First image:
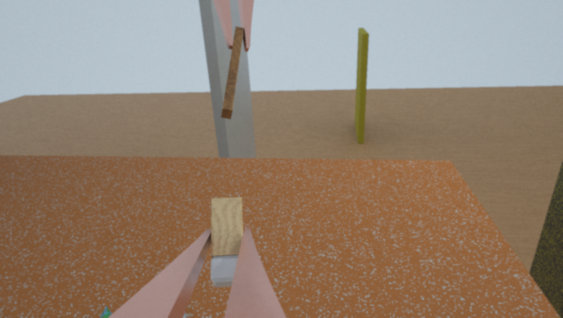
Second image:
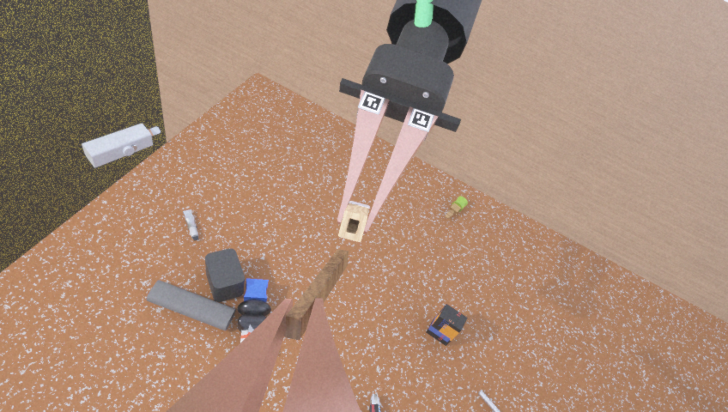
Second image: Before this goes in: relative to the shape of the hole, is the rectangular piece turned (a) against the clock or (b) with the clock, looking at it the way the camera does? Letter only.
a

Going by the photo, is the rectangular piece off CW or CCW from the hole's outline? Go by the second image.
It's off 9° CCW.

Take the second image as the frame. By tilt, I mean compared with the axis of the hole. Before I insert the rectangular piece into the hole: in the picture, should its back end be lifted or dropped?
Lifted

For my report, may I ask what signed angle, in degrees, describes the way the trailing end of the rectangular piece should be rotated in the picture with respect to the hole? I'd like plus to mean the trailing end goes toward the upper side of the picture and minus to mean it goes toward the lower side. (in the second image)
+3°

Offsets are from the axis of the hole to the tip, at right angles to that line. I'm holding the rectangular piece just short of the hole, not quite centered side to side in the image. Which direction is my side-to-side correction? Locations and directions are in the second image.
Rightward.

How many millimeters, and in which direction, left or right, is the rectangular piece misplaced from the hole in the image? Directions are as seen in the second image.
1.1 mm, left

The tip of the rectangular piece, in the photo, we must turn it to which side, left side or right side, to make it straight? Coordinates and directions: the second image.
left

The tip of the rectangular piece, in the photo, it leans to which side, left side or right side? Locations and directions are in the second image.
right

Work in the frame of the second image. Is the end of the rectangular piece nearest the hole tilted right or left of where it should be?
right

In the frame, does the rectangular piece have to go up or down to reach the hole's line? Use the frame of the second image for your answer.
It has to go up in the frame.

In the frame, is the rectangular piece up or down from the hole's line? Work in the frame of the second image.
It's down from the line in the frame.

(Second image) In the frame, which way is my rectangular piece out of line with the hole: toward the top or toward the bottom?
bottom
